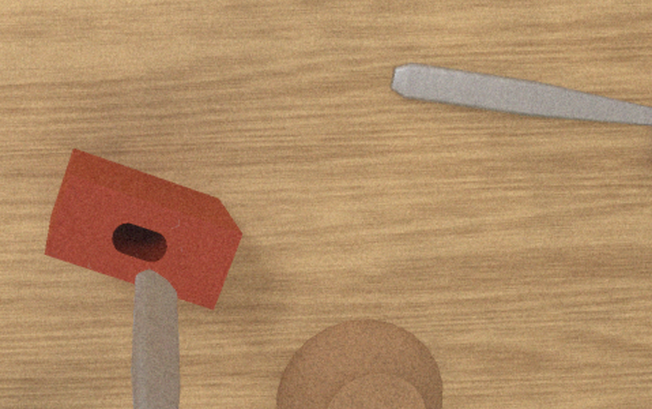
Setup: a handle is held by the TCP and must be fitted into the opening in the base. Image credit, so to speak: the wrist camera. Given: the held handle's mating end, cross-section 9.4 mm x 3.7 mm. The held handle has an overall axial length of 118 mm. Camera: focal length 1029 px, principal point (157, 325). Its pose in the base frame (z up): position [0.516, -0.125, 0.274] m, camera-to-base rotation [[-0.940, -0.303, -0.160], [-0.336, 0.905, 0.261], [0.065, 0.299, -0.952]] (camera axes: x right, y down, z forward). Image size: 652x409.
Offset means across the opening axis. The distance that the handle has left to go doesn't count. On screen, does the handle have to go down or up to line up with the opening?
Up
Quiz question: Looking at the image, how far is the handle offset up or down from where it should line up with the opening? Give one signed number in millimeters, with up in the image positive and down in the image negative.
-0.7 mm
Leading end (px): (156, 278)
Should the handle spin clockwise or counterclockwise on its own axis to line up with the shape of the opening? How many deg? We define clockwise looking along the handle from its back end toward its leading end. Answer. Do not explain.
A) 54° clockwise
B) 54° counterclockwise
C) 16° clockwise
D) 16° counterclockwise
D
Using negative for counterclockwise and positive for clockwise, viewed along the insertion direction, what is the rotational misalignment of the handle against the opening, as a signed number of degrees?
+16°
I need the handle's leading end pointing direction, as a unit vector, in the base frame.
[0.00, -0.20, -0.98]
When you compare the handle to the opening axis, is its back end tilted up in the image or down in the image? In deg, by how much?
11° down
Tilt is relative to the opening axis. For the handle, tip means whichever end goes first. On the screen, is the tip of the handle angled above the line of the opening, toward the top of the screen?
Yes
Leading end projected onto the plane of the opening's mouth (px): (148, 245)
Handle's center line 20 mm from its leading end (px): (156, 326)
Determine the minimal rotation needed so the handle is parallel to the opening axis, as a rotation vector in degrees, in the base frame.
[12, 0, 0]
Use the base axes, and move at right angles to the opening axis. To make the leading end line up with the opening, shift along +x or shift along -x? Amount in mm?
2.0 mm +x
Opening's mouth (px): (139, 242)
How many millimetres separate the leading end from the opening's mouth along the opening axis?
Can't tell exactly from nearly end-on: about 10 to 34 mm. A side view would settle it.
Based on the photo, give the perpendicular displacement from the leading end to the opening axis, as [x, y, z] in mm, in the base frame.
[2.0, 0.0, 0.0]
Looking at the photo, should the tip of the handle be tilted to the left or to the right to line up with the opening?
To the left.
